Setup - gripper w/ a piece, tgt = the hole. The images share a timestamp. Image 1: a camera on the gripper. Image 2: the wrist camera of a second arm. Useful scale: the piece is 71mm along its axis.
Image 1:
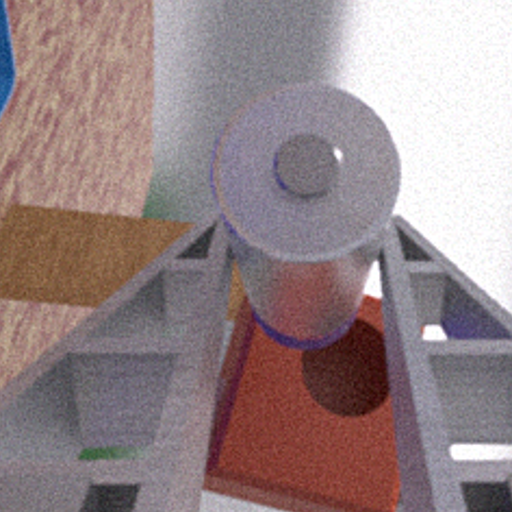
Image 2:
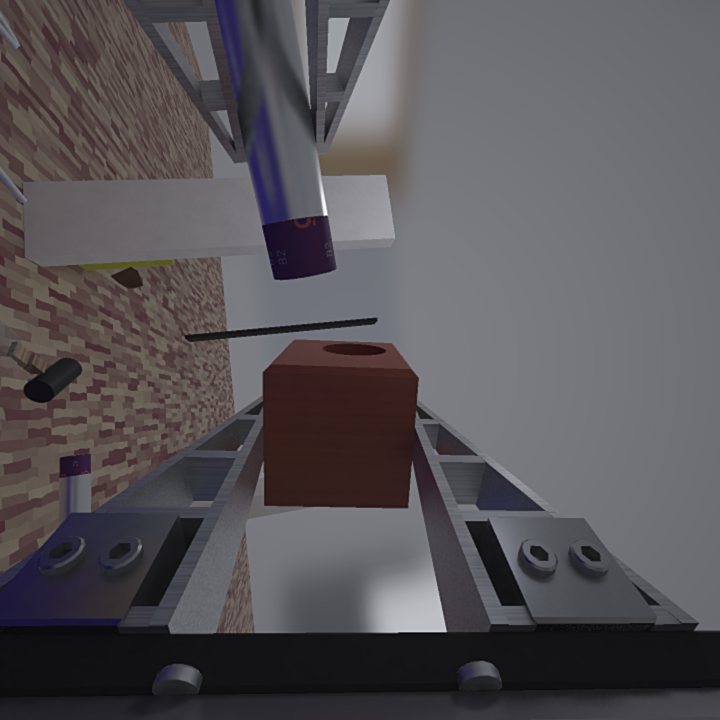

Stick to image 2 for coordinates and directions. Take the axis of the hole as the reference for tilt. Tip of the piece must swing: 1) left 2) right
1

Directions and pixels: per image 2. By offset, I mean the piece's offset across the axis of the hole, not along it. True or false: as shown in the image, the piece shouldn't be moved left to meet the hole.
True

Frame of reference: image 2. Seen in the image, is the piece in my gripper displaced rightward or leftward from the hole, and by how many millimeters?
Leftward, 16.7 mm

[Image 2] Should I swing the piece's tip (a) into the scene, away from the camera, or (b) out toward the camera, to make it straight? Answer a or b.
b

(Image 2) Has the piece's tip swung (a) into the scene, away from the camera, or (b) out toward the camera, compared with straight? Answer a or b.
a

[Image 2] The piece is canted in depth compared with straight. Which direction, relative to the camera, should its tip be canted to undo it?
Toward the camera

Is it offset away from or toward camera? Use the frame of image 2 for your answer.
Away

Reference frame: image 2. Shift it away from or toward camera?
Toward

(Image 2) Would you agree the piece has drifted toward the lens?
No
